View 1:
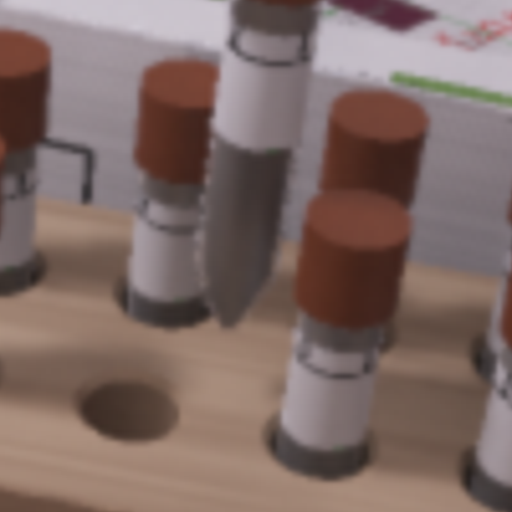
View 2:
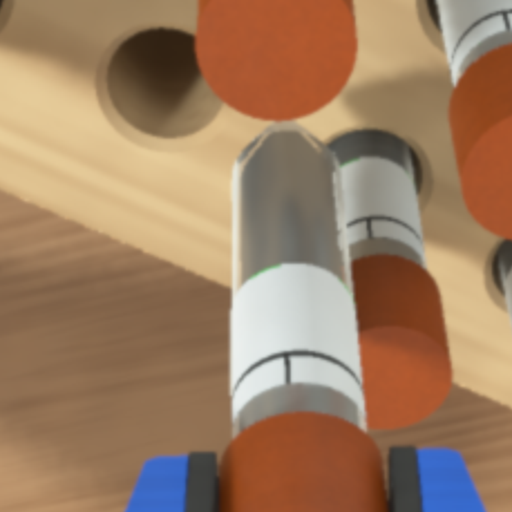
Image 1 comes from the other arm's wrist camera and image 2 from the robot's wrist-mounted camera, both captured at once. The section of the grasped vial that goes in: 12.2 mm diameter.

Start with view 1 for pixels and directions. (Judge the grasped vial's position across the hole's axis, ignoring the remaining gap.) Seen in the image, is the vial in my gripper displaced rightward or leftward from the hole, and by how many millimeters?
Rightward, 12.8 mm
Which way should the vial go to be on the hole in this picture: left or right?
left
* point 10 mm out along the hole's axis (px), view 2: [162, 131]
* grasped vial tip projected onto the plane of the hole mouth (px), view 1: [218, 388]
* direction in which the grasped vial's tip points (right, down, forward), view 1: [-0.08, 0.81, 0.59]
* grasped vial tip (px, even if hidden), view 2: [284, 127]
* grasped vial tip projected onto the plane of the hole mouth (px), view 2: [282, 79]
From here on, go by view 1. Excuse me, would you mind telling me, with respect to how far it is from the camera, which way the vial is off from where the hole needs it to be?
Too far from the camera
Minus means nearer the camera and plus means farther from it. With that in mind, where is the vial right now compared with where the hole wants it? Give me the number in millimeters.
+6.5 mm
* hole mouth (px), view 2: [166, 89]
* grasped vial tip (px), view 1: [226, 327]
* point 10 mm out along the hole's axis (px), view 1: [136, 352]
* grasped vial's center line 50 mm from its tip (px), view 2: [298, 413]
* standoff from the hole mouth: 11.5 mm
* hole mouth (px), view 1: [131, 405]
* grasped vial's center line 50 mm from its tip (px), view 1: [272, 32]
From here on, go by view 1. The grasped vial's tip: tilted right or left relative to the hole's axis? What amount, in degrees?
left, 1°
